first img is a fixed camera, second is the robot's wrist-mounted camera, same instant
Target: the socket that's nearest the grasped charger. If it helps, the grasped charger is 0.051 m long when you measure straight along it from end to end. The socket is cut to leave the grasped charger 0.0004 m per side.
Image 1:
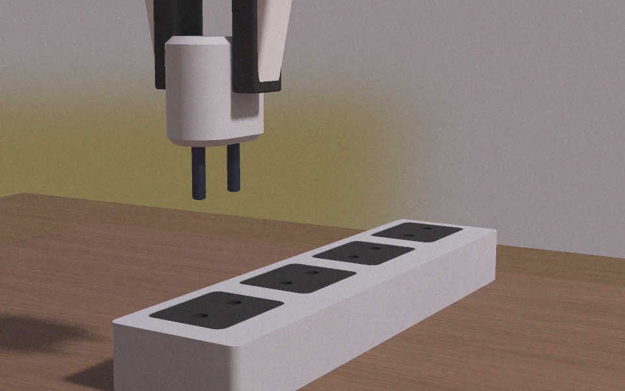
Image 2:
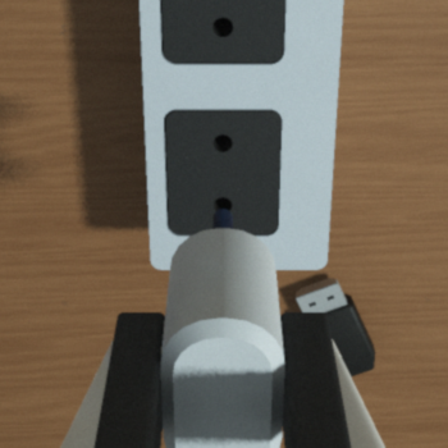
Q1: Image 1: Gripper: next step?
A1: It's lined up and straight, so push it straight in.
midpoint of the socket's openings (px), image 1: (217, 308)
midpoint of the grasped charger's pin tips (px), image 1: (216, 195)
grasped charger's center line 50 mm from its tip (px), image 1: (215, 40)
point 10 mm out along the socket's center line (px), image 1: (217, 279)
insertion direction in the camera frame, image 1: [0.00, 0.99, 0.16]
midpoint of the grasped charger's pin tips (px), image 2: (222, 251)
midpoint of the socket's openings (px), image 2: (222, 175)
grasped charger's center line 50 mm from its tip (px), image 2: (222, 405)
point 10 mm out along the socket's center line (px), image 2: (222, 193)
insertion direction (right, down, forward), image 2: [0.00, -0.43, 0.90]
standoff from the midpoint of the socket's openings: 38.4 mm
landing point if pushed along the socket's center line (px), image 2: (222, 174)
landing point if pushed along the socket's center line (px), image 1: (218, 308)

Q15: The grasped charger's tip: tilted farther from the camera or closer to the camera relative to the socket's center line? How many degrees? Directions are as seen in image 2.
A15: 0°
